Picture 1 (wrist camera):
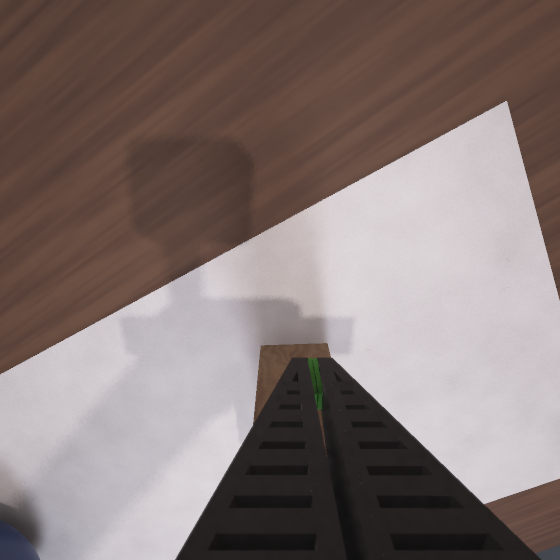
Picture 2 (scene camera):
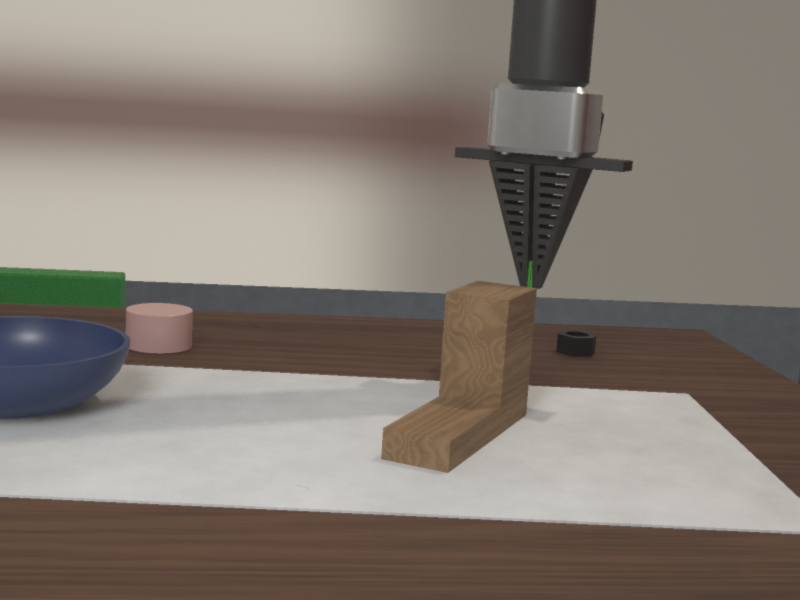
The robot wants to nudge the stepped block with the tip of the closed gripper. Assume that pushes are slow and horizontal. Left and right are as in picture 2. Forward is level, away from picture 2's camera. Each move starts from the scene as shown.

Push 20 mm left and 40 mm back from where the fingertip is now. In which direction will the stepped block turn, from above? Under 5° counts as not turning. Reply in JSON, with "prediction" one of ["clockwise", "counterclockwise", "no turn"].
{"prediction": "no turn"}

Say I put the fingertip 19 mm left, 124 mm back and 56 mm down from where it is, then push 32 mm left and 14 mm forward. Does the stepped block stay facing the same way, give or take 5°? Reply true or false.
false

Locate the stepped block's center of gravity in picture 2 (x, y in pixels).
(477, 373)

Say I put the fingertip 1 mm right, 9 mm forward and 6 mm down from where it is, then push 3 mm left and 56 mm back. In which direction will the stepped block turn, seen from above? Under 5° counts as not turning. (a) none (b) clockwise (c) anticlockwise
b

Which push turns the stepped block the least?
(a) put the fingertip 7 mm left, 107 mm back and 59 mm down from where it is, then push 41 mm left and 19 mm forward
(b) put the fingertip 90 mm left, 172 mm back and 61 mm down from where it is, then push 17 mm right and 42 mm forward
(b)

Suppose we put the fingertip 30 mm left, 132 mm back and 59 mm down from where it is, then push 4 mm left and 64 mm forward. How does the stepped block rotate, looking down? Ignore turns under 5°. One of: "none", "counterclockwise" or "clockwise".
clockwise

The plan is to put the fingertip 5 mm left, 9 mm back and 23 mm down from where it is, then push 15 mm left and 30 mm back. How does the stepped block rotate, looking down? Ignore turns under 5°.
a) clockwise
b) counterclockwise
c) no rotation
c

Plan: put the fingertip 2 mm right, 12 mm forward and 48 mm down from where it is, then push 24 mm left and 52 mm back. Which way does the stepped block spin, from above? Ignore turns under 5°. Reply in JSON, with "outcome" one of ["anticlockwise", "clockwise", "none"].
{"outcome": "none"}

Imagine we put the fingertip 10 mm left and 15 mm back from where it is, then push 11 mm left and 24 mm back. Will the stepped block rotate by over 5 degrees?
No

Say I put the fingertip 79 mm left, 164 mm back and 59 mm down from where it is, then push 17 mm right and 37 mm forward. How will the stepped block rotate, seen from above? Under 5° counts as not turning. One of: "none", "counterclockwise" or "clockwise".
none
